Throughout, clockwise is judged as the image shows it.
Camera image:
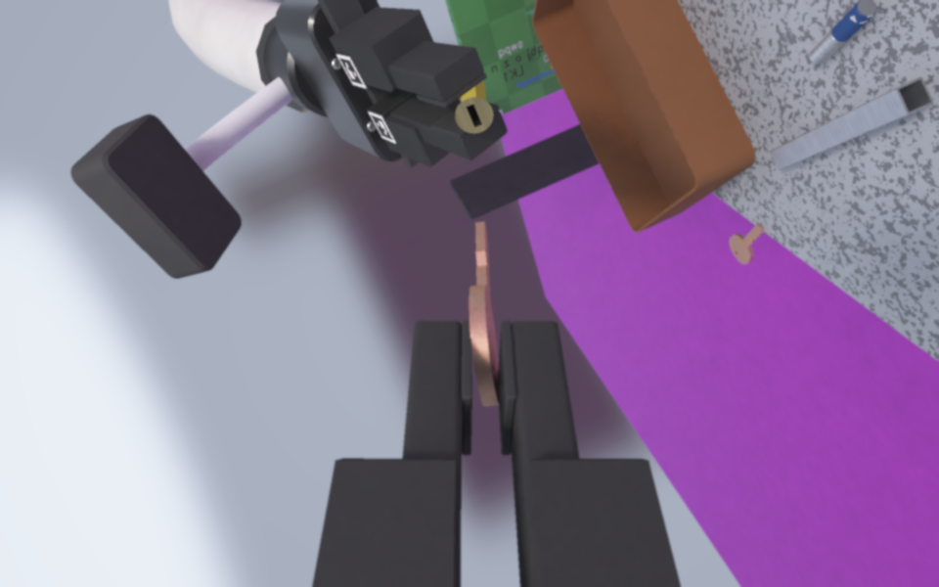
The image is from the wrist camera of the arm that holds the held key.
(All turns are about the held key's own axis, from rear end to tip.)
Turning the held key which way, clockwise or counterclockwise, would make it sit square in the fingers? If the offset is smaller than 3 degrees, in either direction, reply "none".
Clockwise
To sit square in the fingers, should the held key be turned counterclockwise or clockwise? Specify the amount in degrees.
Clockwise, 9 degrees
